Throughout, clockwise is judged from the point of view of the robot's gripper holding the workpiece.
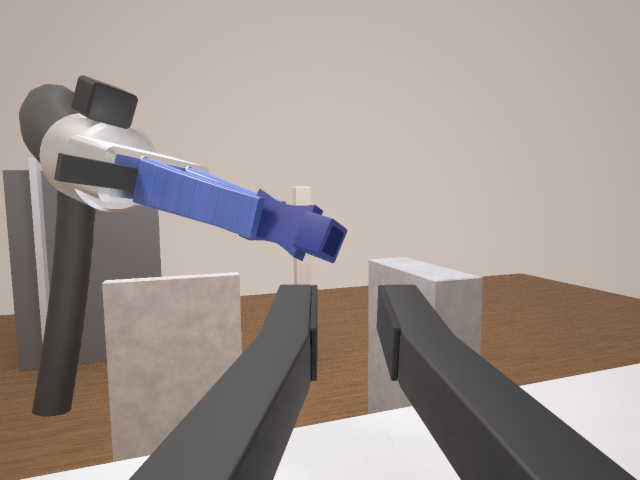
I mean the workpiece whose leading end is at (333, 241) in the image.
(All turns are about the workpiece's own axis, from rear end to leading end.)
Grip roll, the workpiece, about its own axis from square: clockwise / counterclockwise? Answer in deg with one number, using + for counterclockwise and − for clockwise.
15.0
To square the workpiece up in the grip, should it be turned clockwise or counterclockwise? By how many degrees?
Clockwise, 15.0 degrees
